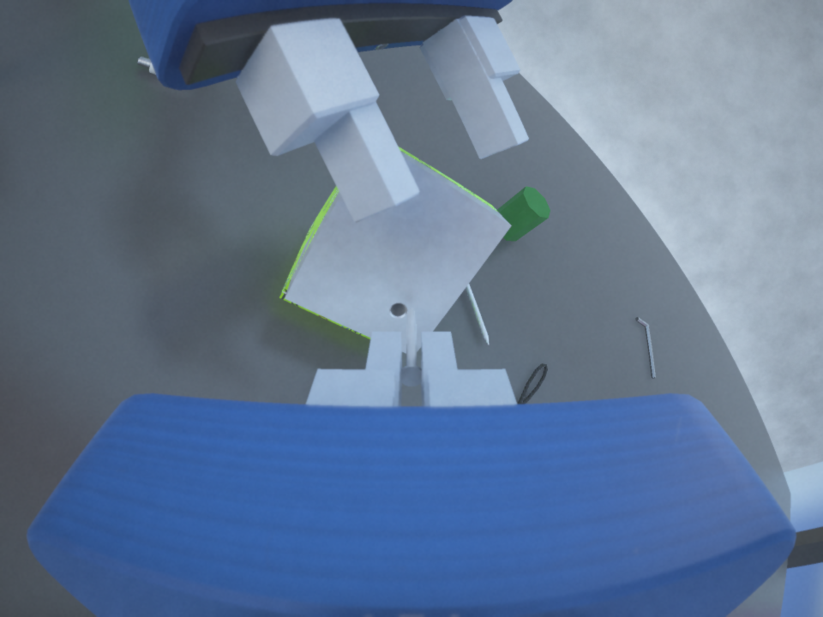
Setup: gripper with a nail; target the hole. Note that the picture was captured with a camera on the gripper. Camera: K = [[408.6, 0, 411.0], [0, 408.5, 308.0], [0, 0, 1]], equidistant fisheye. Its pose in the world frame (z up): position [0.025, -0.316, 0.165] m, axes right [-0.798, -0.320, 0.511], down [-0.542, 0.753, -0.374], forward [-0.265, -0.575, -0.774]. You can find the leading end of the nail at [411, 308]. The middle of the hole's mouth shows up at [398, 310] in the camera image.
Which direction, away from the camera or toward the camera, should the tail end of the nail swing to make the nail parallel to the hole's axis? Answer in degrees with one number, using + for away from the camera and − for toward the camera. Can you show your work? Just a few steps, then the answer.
If it were straight, the nail would be seen about 32° from end-on
It's seen about 26° from end-on
Its tail end leans 32 - 26 = 6° toward the camera, so its tip points away from the camera
Answer: 6
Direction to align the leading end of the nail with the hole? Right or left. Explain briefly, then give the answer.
Tip at [411, 308], hole at [398, 310]
Gap along the axis ≈ 1.9 mm
Pushed straight in, it lands at [410, 305]
Its miss has a component of 13.3 px right
Scale that way ≈ 2.63 px/mm
Offset = 13.3 / 2.63 = 5.1 mm
Answer: Left
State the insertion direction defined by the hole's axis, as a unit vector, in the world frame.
[0.14, -0.84, -0.52]
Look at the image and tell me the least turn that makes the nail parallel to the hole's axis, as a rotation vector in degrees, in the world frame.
[0, -4, 7]
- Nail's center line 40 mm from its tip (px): [411, 367]
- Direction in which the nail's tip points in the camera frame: [0.00, -0.43, 0.90]
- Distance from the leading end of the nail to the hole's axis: 5.2 mm
